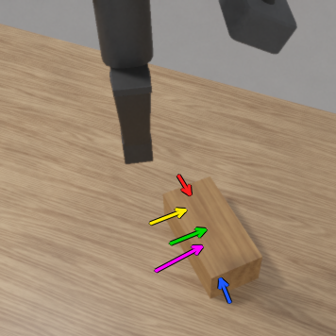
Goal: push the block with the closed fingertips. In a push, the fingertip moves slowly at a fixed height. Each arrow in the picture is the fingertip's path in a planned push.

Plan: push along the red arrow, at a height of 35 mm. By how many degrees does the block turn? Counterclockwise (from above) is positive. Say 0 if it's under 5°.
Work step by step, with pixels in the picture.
The push goes from (178, 175) to (189, 194).
In the picture, it goes mostly down.
The center of mass is at (210, 235). Projected to the push's height, it's at (210, 228).
The push's line passes through the center of mass.
Pushing down, through the center of mass, slides it with almost no turn.
Answer: 0
